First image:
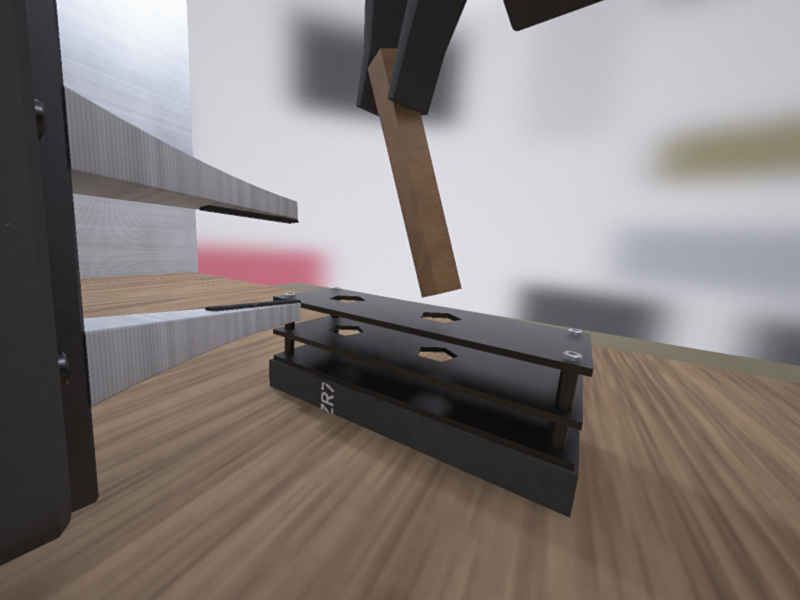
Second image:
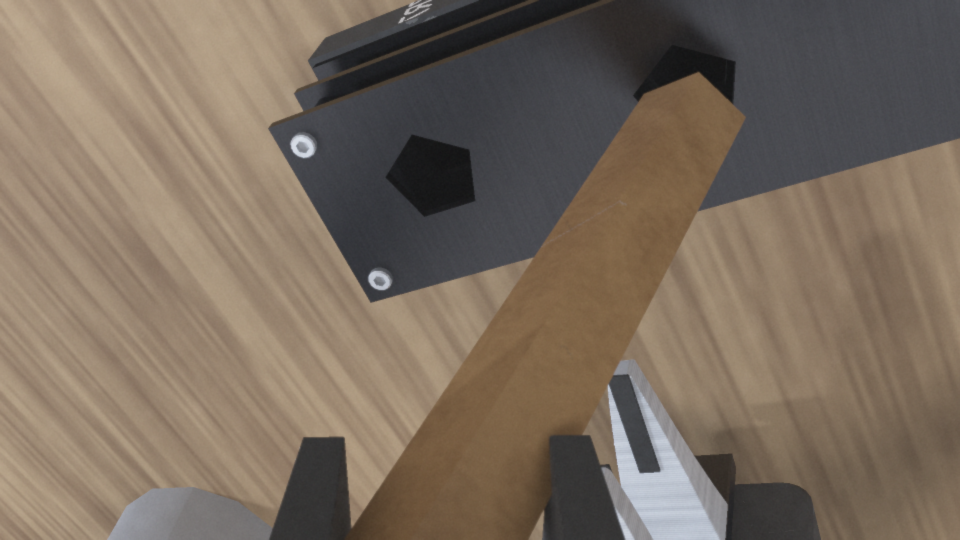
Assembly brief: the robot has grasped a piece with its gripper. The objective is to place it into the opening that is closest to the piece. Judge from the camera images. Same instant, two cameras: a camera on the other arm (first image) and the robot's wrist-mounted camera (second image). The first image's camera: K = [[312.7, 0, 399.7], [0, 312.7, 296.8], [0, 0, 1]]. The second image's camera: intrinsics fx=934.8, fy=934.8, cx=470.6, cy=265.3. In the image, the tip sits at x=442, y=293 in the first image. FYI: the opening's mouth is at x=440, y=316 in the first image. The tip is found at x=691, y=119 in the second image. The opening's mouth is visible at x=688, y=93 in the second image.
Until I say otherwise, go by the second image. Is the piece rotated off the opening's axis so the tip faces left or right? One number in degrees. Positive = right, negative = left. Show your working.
Tip at x=691, y=119
50 mm back along its center line: x=580, y=309
If it were straight, that would be at x=708, y=291
The difference has a component of 131.0 px left
At about 7.74 px/mm, that's 131.0 / 7.74 = 16.9 mm
Its tail end leans asin(16.9 / 50) = 20° that way, so its tip points right
Answer: 20
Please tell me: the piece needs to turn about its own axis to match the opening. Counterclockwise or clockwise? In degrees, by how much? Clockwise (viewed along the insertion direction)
24 degrees counterclockwise
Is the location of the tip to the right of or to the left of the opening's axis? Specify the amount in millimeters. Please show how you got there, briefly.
Tip at x=691, y=119, opening at x=688, y=93
Gap along the axis ≈ 10.6 mm
Pushed straight in, it lands at x=689, y=93
Its miss has a component of 1.1 px right
Scale that way ≈ 5.76 px/mm
Offset = 1.1 / 5.76 = 0.2 mm
Answer: 0.2 mm right
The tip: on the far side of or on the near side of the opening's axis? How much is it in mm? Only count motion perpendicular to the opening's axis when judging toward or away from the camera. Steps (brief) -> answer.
The second image: tip at x=691, y=119, opening at x=688, y=93
The first image: tip at x=442, y=293, opening at x=440, y=316
Let g be the gap along the axis, d the offset away from the second image's camera, and s the offset to the right in the second image
s ≈ 0.2 mm
In the second image it looks 4.4 mm out along the axis: 0.41 g + 0.91 d = 4.4
In the first image it looks 10.3 mm out along the axis: 0.97 g - 0.19 d - 0.13 s = 10.3
Solving: g = 10.7 mm, d = 0.0 mm
Answer: 0.0 mm
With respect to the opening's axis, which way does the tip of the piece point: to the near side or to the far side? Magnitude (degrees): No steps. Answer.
4 degrees to the near side
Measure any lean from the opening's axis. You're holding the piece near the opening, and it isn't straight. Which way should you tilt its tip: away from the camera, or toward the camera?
away
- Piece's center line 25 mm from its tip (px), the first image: x=429, y=236
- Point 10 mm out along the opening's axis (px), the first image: x=442, y=294
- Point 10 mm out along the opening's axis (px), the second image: x=690, y=117
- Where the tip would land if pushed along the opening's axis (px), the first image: x=440, y=316
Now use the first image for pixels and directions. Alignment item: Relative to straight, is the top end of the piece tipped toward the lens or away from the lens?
The top end is tipped 8° away from the lens.
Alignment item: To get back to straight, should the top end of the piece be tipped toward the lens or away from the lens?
The top end should be tipped 8° toward the lens.
